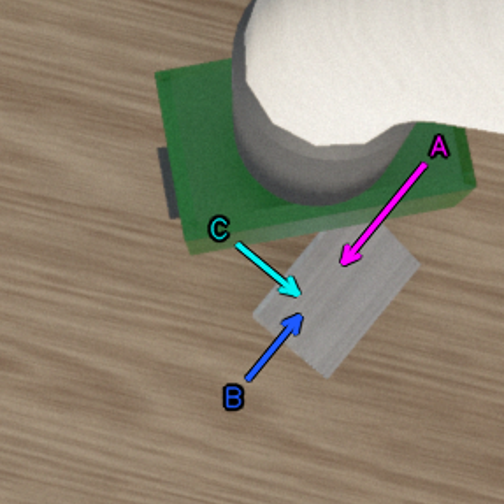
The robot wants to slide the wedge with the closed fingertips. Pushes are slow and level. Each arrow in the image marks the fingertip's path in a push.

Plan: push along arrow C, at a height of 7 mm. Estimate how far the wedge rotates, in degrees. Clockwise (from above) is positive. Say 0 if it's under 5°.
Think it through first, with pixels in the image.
The push goes from [238, 245] to [296, 293].
In the image, it goes mostly right.
The center of mass is at [328, 280].
The push's line passes below the center of mass.
Pushing right, below the center of mass, turns it counterclockwise.
Answer: -30
